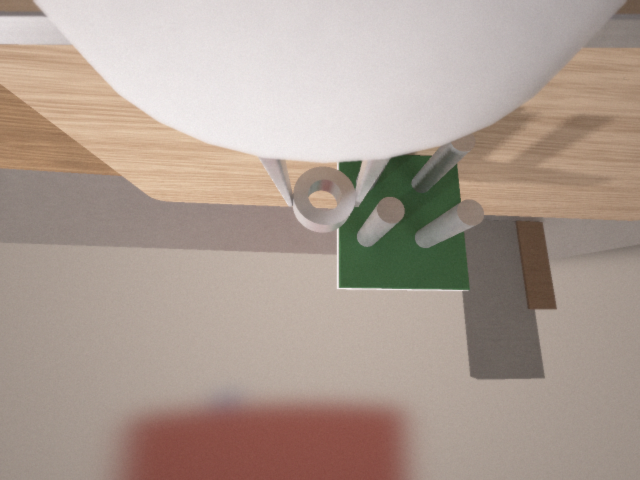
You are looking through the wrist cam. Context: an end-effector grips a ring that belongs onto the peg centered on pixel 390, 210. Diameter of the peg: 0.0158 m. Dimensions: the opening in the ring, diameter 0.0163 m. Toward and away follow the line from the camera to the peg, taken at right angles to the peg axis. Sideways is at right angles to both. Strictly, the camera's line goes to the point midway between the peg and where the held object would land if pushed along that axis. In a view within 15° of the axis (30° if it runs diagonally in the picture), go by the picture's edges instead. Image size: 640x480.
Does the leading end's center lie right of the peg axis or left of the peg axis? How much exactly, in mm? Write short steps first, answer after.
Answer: Leading end at (321, 204), peg at (390, 210)
Gap along the axis ≈ 9.3 mm
Pushed straight on, it lands at (320, 210)
Its miss has a component of 61.5 px left
Scale that way ≈ 1.79 px/mm
Offset = 61.5 / 1.79 = 34.4 mm
Answer: left, 34.4 mm

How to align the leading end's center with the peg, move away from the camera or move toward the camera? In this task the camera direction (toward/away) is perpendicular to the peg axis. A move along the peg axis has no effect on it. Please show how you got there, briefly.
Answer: Leading end at (321, 204), peg at (390, 210)
Gap along the axis ≈ 9.3 mm
Pushed straight on, it lands at (320, 210)
Its miss has a component of 32.6 px toward the camera
Scale that way ≈ 1.68 px/mm
Offset = 32.6 / 1.68 = 19.4 mm
Answer: away

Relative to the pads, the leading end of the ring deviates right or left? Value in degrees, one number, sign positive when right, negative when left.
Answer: -7

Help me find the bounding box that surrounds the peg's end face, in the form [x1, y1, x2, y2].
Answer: [377, 196, 404, 223]

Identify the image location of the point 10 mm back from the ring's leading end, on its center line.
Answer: (324, 197)

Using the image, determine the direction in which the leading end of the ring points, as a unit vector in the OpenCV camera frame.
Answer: [-0.11, 0.26, 0.96]
